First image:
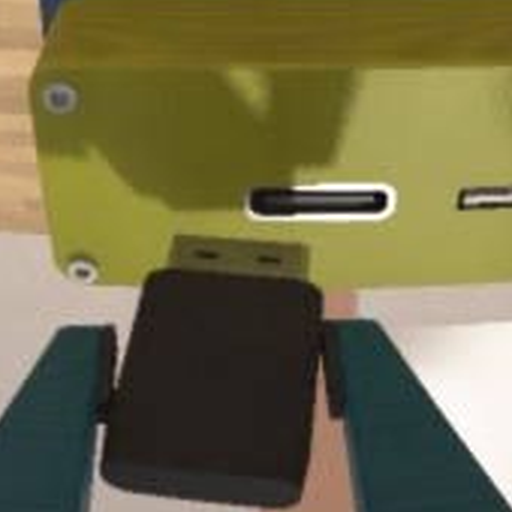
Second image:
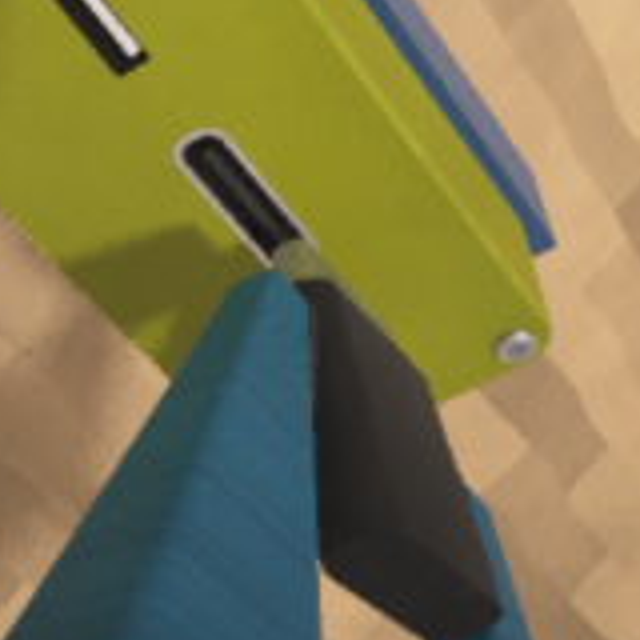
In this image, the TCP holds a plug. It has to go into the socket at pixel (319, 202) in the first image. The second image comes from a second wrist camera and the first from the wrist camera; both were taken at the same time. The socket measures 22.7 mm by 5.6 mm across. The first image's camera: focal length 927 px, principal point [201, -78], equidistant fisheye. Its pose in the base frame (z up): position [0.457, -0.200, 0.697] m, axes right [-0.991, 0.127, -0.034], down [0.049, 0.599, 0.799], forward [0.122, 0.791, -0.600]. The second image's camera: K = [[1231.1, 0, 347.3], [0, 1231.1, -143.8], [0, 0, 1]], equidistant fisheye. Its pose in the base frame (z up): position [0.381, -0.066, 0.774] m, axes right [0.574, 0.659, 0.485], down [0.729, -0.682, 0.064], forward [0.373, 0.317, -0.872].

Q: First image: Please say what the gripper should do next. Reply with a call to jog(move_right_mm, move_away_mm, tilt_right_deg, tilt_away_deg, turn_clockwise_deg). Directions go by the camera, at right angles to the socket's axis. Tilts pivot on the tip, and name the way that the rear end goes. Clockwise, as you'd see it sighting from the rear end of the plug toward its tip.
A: jog(12.7, -3.1, 6, -5, 0)
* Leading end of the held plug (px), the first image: [241, 248]
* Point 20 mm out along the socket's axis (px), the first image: [326, 290]
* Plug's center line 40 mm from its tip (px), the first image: [203, 466]
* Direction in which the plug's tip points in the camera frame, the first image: [0.15, -0.47, 0.87]
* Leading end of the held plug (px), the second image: [332, 294]
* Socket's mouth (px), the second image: [248, 204]
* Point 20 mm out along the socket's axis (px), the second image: [249, 316]
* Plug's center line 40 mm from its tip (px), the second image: [410, 566]
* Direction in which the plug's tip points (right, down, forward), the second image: [-0.19, -0.40, 0.90]
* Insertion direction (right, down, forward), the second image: [-0.07, -0.37, 0.93]
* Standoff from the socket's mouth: 7.1 mm
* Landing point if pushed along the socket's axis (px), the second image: [329, 257]
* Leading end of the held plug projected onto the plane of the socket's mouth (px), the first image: [242, 219]
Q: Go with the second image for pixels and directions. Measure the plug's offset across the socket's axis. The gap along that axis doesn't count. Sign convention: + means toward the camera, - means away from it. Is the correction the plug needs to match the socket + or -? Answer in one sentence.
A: The correction is +.
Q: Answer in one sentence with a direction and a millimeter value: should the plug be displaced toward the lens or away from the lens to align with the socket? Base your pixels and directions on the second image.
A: It should be displaced 9.0 mm toward the lens.
